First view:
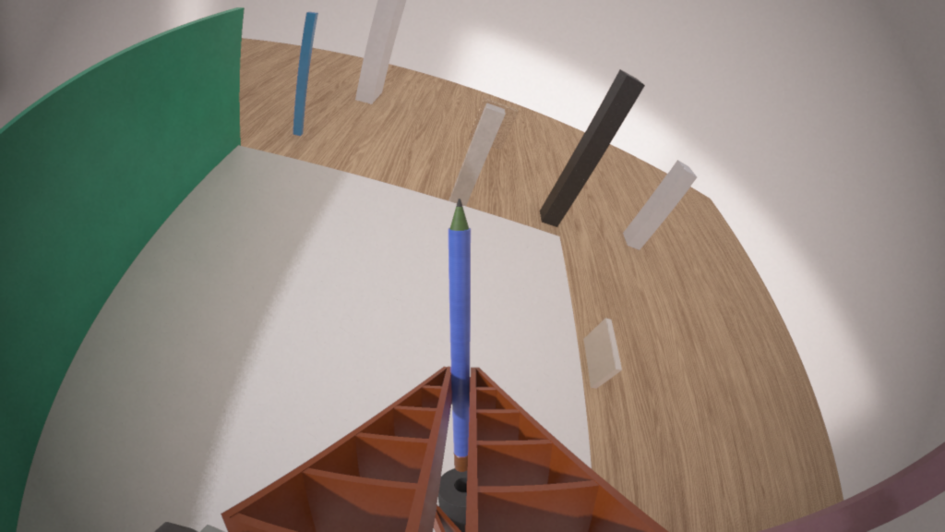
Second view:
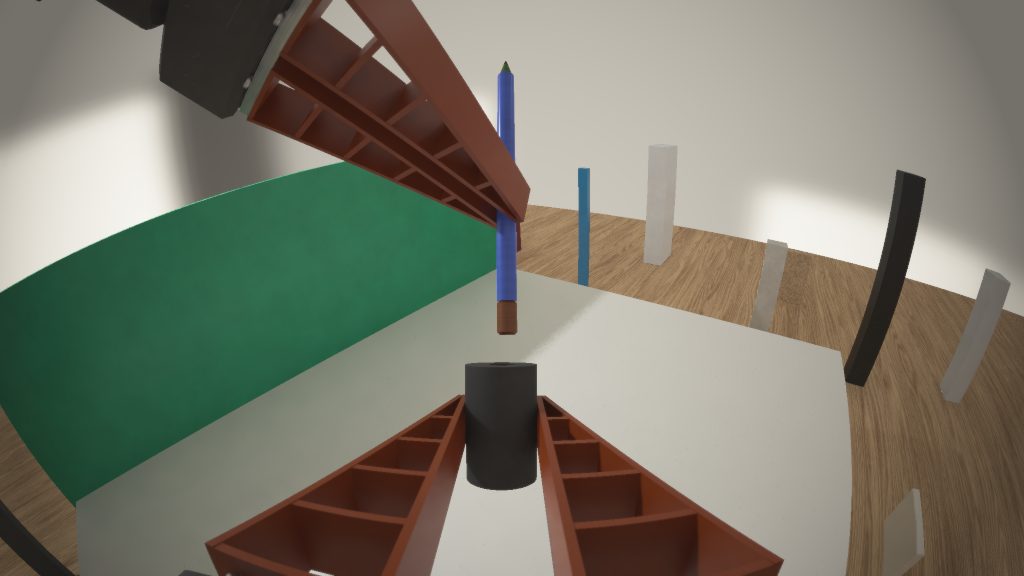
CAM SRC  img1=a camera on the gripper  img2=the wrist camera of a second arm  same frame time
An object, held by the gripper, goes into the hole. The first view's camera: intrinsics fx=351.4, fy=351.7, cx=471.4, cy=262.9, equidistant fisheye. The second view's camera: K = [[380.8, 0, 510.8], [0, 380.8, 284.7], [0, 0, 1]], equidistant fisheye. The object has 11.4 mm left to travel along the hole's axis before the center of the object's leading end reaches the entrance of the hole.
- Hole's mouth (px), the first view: (464, 485)
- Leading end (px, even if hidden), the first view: (462, 467)
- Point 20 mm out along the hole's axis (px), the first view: (464, 462)
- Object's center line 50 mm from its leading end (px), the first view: (460, 396)
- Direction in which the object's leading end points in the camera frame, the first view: [-0.01, 0.95, 0.31]
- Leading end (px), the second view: (507, 334)
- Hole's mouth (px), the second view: (502, 364)
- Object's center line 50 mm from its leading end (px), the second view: (506, 213)
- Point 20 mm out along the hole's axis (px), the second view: (502, 312)
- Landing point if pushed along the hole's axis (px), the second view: (507, 363)
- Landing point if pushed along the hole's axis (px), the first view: (462, 479)

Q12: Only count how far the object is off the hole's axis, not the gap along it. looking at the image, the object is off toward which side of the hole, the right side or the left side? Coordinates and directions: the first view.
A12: the left side

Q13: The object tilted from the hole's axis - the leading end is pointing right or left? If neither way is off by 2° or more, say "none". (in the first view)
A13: none

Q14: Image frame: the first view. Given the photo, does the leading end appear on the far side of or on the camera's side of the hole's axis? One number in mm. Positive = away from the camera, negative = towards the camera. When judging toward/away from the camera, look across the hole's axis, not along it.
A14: +4

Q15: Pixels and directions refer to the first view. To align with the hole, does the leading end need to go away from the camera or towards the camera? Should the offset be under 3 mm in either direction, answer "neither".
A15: Towards
